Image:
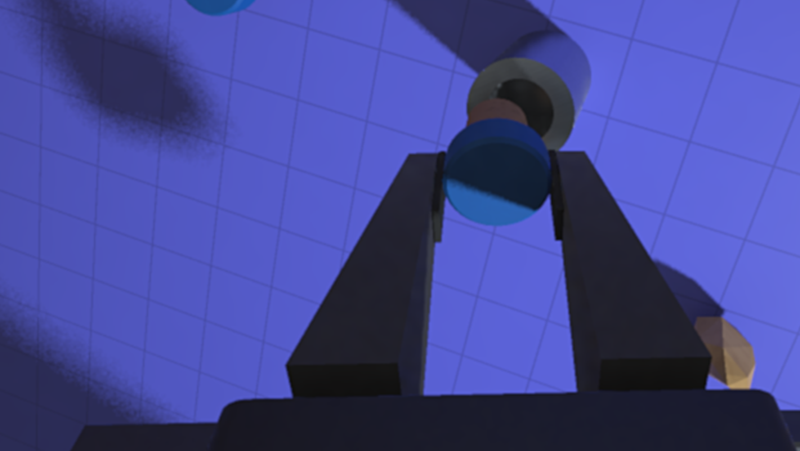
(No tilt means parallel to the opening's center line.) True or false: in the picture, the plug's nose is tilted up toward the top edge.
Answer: True

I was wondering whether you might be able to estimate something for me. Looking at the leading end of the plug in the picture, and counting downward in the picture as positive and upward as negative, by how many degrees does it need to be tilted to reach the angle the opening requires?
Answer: +12.6°

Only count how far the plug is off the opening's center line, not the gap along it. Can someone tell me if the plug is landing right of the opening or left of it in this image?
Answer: It's landing left of it.

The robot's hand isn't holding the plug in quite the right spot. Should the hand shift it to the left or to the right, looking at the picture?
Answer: It should shift it to the right.

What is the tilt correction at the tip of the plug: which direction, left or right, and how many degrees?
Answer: Right, 13.5°

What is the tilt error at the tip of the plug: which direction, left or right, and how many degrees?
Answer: Left, 13.5°

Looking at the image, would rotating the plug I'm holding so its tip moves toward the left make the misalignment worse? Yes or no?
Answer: Yes

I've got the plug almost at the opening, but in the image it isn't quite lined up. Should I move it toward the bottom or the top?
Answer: top

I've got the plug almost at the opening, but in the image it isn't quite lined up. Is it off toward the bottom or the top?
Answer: bottom

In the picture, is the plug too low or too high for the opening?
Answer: It's too low in the picture.
